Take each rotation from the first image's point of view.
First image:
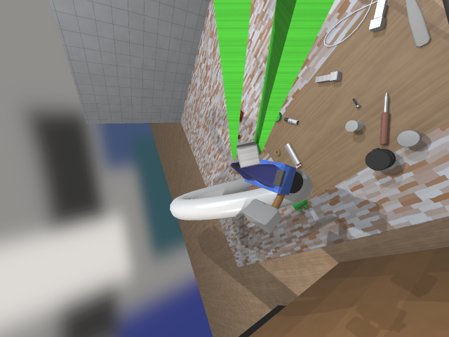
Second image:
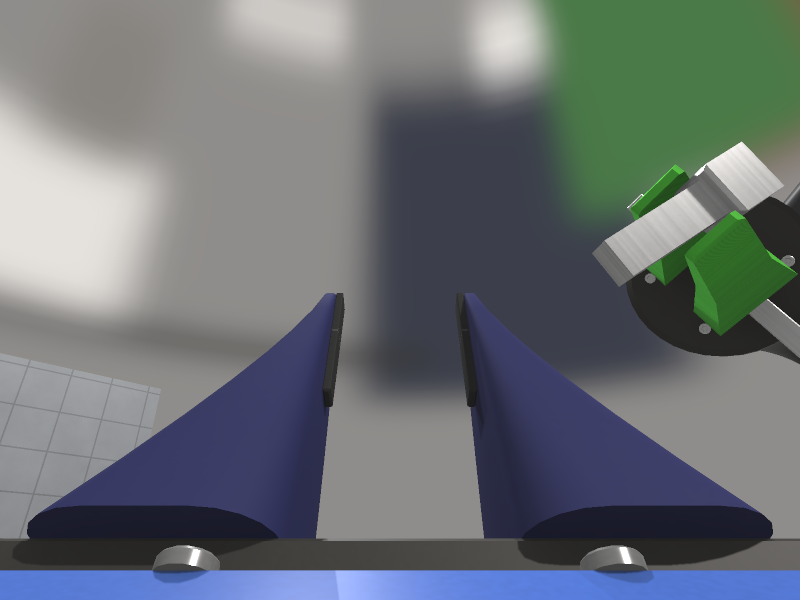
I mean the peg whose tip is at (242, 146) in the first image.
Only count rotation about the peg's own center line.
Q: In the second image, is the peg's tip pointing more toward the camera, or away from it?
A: Toward

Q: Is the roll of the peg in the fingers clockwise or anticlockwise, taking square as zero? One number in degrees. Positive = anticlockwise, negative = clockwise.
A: +13
